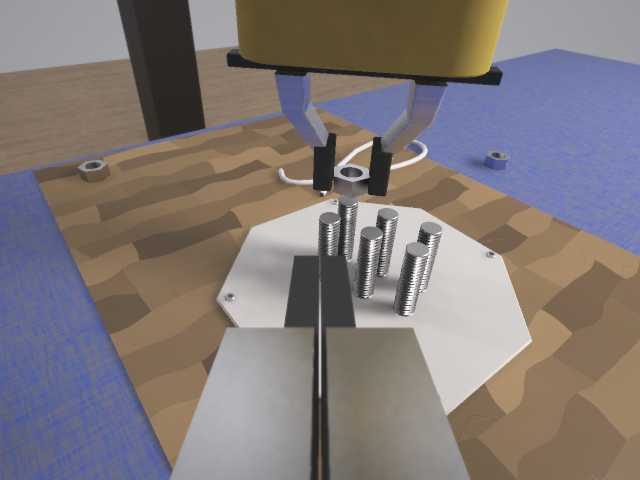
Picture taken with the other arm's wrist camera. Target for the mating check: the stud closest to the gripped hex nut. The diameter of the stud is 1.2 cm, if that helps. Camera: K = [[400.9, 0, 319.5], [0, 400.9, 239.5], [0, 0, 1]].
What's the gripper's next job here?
It's lined up and straight, so push it straight on.

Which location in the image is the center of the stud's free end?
(348, 200)

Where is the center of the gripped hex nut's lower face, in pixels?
(349, 188)

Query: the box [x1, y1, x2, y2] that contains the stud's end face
[338, 195, 358, 205]

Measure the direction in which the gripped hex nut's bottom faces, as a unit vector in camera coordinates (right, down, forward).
[-0.04, 0.80, 0.60]

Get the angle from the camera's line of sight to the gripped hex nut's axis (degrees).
61°

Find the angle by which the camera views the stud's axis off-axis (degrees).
59°

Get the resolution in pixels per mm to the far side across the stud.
0.9

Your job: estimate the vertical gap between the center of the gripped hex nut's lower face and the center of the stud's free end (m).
0.0076 m

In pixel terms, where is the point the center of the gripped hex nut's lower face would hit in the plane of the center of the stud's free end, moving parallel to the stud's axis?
(348, 200)
